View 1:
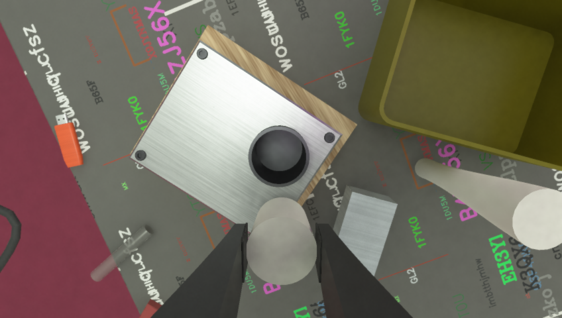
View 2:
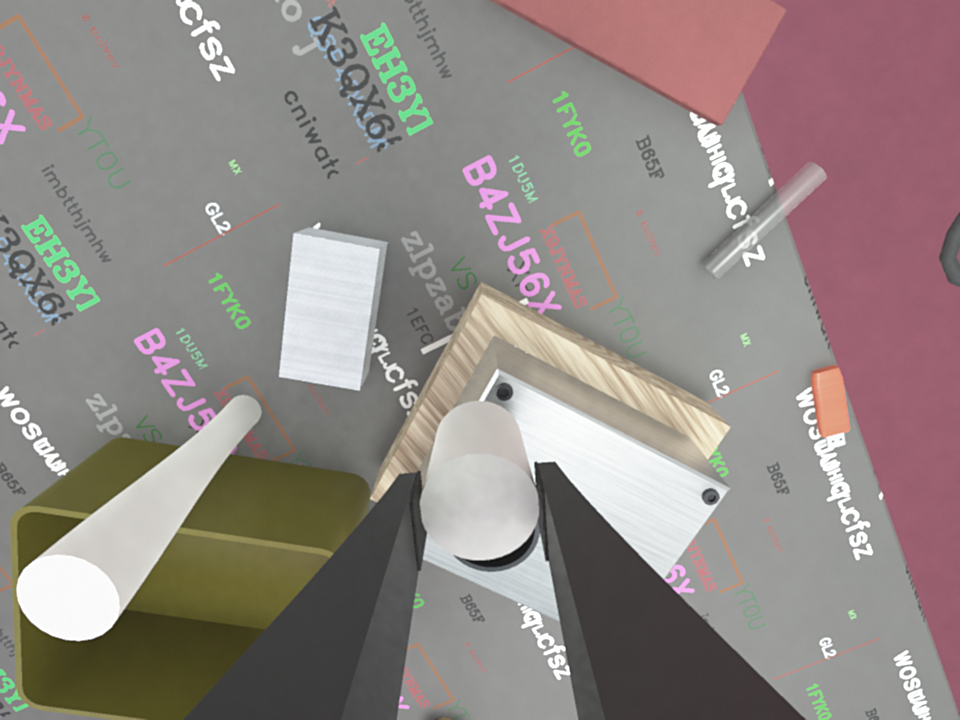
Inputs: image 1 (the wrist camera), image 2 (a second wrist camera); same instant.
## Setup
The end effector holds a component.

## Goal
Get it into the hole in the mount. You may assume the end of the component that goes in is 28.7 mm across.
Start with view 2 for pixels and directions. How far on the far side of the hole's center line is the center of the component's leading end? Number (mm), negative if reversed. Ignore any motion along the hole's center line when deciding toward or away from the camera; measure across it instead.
-34
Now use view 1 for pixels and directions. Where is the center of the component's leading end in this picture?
(281, 222)
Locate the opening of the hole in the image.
(278, 157)
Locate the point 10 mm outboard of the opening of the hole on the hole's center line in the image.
(278, 159)
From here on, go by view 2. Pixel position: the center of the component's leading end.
(478, 441)
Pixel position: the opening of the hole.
(491, 530)
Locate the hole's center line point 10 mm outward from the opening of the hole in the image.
(492, 547)
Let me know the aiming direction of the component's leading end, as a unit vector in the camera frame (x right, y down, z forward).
[-0.01, -0.29, 0.96]
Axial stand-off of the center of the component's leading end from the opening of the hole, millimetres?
4 mm
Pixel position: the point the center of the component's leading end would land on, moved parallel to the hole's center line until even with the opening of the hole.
(478, 436)
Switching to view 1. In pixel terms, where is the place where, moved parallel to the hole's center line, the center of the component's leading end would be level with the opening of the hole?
(281, 220)
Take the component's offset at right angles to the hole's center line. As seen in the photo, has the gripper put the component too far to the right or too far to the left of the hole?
It has put it too far to the right.
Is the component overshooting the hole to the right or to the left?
right
